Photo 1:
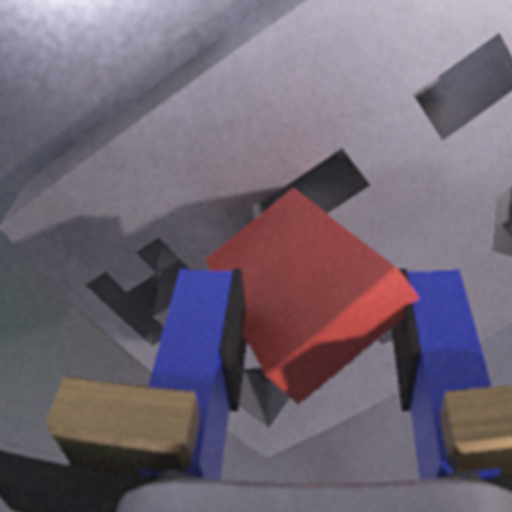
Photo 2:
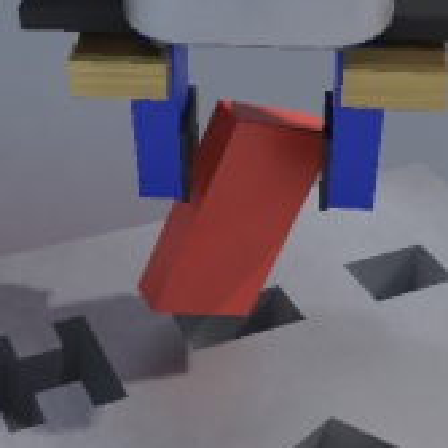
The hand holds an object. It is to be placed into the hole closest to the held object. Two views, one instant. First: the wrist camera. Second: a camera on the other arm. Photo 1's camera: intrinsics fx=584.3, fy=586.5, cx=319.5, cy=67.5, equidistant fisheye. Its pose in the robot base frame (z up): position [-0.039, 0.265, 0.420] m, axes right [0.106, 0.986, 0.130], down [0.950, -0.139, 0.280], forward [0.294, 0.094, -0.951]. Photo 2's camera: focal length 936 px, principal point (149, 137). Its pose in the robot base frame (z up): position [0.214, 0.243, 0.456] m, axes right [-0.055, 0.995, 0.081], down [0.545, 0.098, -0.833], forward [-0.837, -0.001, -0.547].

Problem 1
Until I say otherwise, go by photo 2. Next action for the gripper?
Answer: Tilt the object's back end 14° left and 12° toward the camera, pivoting on its tip. Shift the object 12 mm right and 6 mm away from the camera. Then slide it straight in.
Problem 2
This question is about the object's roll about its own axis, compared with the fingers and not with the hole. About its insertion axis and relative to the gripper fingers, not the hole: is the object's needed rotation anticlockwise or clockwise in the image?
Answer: clockwise
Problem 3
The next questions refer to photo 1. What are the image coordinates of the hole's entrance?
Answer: (304, 201)
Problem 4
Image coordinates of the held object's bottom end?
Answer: (260, 237)
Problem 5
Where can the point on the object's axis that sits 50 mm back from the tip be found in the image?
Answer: (338, 329)
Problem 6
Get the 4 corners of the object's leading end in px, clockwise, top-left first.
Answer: (206, 259), (292, 189), (311, 214), (228, 282)
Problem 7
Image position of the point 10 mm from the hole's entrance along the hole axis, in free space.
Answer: (309, 221)
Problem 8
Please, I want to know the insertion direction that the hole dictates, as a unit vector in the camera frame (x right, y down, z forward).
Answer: [-0.13, -0.28, 0.95]
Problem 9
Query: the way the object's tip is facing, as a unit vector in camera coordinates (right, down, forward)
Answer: [-0.36, -0.07, 0.93]
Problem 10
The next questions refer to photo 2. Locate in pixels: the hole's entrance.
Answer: (238, 316)
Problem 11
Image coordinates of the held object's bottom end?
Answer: (192, 303)
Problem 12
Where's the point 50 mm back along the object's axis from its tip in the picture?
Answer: (272, 131)
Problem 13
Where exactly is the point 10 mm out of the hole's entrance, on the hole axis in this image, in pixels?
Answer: (244, 287)
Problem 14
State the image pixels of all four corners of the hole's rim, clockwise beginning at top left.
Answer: (170, 314), (278, 285), (306, 319), (195, 351)
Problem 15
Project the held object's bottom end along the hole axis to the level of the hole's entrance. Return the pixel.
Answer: (189, 323)
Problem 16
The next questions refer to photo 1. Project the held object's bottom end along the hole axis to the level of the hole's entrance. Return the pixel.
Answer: (259, 222)
